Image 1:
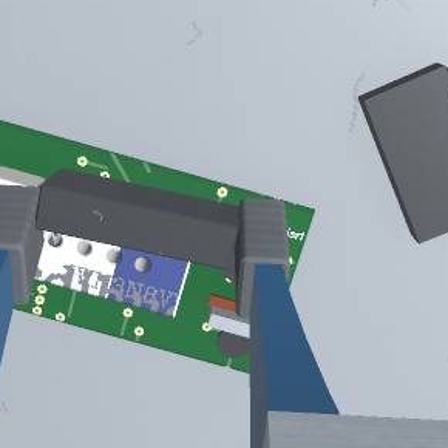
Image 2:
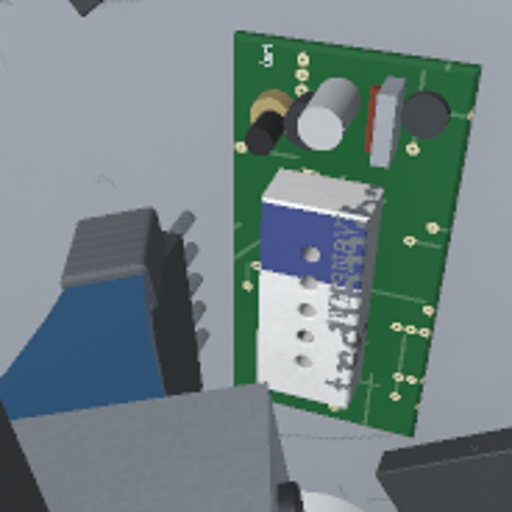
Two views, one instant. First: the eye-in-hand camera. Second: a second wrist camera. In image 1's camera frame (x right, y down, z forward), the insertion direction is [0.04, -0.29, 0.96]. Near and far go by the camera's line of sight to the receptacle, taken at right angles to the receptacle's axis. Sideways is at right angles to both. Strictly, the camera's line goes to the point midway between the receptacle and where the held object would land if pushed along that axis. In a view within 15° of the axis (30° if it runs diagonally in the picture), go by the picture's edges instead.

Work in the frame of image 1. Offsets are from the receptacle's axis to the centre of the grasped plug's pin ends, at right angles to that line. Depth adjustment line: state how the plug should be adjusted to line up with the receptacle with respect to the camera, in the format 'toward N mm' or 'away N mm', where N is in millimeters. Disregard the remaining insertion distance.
away 15.0 mm
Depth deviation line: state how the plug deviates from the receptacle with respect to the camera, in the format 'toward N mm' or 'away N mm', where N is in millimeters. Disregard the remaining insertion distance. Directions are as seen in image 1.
toward 15.0 mm
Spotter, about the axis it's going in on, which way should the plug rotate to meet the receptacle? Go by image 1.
Clockwise
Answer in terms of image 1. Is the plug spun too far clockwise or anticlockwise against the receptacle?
anticlockwise
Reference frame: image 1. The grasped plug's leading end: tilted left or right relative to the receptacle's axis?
Right
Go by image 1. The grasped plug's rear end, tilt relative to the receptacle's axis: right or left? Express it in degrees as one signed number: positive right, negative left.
-2
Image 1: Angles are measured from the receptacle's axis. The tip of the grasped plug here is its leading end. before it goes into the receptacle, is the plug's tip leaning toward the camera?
no
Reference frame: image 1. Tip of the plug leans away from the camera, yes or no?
Yes
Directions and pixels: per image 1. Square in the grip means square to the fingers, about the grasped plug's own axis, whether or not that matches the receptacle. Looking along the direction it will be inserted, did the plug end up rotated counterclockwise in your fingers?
No
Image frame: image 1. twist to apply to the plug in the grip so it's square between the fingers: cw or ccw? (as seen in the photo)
ccw
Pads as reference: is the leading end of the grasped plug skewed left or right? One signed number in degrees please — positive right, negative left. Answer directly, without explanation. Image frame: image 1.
3
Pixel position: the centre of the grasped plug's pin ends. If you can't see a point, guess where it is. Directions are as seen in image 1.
(152, 197)
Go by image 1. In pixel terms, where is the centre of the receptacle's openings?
(83, 248)
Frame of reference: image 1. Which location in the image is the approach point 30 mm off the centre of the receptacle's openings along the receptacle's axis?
(51, 310)
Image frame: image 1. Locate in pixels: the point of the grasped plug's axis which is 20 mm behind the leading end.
(137, 224)
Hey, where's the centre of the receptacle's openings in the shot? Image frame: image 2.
(306, 311)
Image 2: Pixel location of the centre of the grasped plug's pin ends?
(196, 277)
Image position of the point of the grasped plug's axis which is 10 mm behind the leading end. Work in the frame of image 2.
(166, 321)
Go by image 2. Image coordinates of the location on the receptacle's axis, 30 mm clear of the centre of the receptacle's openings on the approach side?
(237, 448)
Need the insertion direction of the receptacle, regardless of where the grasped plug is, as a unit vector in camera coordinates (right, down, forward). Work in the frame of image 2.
[0.37, -0.64, 0.68]
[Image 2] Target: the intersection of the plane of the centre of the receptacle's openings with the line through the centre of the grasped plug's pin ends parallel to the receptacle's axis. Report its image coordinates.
(219, 243)
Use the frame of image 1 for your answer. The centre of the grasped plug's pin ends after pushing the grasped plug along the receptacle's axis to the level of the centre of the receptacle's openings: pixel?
(156, 184)
